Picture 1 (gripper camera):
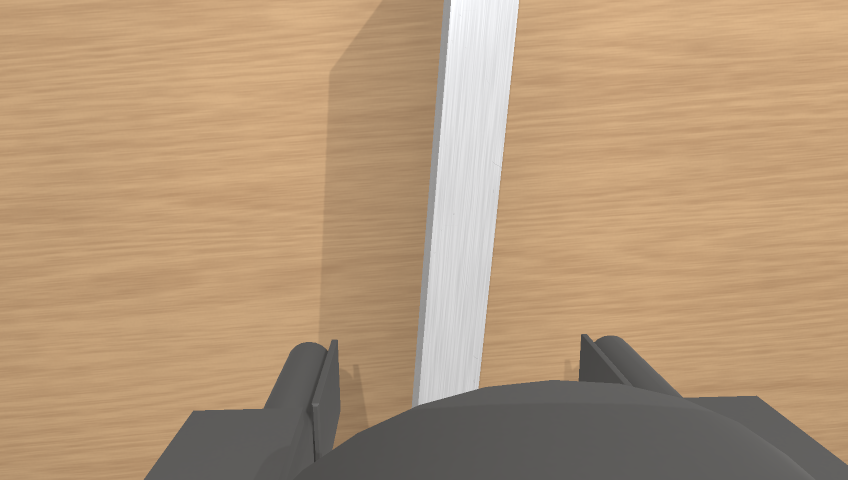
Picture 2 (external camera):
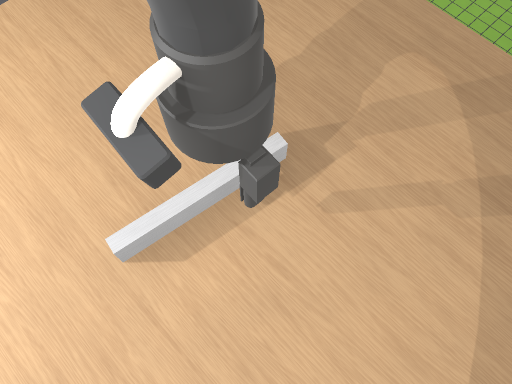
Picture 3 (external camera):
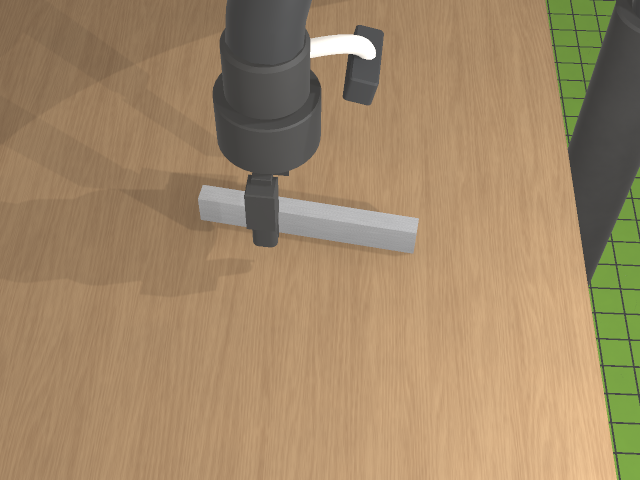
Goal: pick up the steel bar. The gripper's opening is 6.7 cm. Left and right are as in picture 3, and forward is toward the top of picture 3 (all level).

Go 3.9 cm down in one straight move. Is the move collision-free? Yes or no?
No
